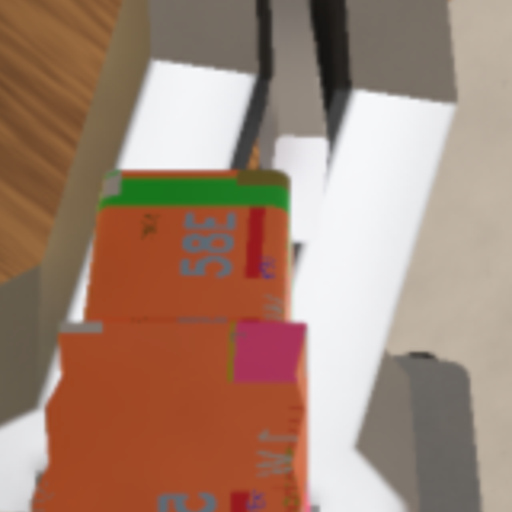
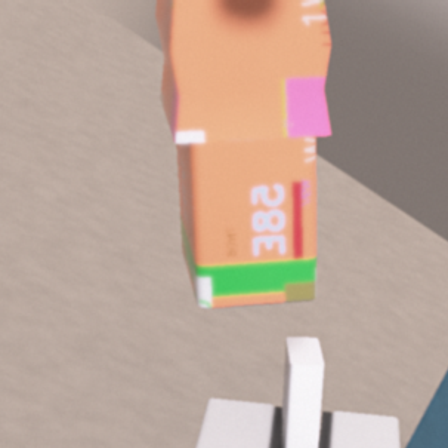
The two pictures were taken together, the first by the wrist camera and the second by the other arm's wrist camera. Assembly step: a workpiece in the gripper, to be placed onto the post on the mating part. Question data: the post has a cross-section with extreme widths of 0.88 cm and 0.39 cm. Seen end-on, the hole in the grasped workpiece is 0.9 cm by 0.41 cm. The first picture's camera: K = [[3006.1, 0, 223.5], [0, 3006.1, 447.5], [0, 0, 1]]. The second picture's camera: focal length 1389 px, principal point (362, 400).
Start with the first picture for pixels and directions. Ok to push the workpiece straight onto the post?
Not yet. Tilt the workpiece's back end 5° right and 2° closer to the camera, pivoting on its leading end. Roll it 6° clockwise, as seen from its back end. Move the workpiece 0.76 cm right and 0.07 cm closer to the camera. Then slide it straight on.
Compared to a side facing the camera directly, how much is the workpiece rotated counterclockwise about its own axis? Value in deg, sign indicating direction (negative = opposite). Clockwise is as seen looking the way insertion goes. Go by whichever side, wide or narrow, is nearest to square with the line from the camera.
6
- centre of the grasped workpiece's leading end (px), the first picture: (199, 276)
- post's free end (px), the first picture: (297, 189)
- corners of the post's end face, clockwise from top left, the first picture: (276, 135), (329, 138), (317, 242), (266, 240)
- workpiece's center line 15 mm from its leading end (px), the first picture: (189, 400)
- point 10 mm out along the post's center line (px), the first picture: (305, 259)
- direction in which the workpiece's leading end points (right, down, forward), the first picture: [0.04, -0.60, 0.80]
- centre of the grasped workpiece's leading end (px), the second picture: (247, 275)
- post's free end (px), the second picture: (304, 351)
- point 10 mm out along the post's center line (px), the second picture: (310, 271)
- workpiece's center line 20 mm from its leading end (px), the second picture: (241, 102)
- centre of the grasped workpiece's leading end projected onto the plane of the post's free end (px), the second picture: (243, 355)
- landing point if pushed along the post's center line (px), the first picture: (195, 206)
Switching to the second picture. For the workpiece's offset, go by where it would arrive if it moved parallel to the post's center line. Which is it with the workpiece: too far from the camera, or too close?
Too close to the camera, 2.4 mm.
